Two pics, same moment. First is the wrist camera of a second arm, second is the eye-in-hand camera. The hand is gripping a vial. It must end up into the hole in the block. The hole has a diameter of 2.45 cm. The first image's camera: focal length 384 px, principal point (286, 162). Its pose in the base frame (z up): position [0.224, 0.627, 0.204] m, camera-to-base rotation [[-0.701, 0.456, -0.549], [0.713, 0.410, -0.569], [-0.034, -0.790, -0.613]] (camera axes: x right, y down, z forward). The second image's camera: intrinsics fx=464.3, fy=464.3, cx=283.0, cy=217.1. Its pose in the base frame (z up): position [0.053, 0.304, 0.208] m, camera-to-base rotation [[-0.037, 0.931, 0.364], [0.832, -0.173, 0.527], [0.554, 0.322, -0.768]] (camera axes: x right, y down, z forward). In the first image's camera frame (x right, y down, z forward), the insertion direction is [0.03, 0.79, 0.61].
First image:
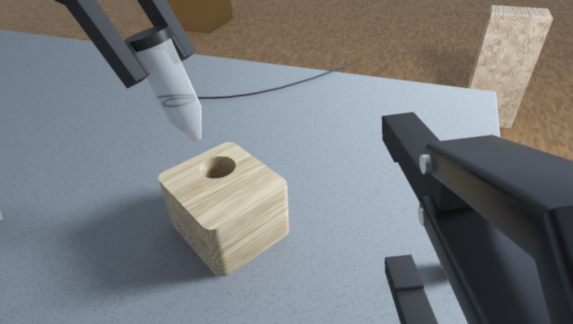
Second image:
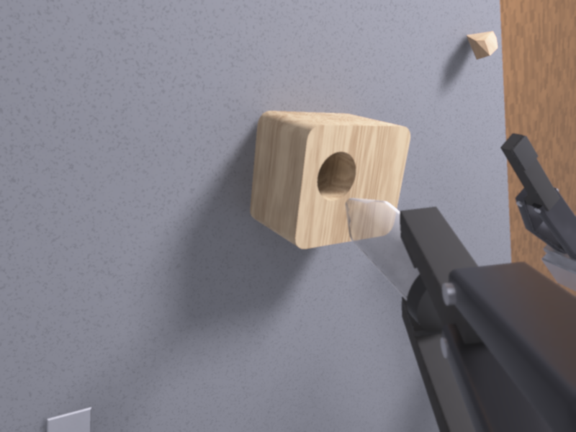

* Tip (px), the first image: (197, 139)
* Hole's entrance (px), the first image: (217, 166)
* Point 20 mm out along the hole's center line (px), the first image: (213, 142)
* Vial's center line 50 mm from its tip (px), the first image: (162, 67)
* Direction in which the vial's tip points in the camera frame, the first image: [0.28, 0.80, 0.53]
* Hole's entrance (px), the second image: (337, 176)
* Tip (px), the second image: (350, 203)
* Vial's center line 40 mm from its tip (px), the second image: (400, 250)
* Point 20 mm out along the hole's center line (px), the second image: (365, 187)
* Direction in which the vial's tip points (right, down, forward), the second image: [-0.34, -0.46, 0.82]
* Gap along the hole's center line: 21 mm
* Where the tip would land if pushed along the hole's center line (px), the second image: (320, 190)
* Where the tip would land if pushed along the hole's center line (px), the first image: (202, 164)
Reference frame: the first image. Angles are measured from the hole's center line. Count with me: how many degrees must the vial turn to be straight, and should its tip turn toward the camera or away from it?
8.1 degrees, away from the camera.
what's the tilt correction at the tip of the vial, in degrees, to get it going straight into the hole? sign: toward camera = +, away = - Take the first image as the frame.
-8.1°
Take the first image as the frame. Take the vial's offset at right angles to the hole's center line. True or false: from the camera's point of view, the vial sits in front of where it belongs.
False
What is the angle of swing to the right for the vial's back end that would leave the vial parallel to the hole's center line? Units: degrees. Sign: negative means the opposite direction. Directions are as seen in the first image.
+12.5
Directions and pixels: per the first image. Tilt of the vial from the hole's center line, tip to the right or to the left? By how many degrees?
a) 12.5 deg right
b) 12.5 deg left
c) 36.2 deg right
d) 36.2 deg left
a
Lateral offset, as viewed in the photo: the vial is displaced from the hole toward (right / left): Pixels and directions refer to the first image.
Left
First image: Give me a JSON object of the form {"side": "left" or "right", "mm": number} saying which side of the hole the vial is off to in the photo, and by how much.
{"side": "left", "mm": 10}
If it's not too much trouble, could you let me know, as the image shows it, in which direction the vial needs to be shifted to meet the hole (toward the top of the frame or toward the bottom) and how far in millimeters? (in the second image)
Toward the top of the frame, 9 mm
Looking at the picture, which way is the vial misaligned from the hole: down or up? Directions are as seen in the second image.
Down
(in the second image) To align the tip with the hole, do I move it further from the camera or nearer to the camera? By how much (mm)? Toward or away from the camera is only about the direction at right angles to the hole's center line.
Further, 6 mm
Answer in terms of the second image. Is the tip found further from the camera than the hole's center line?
No
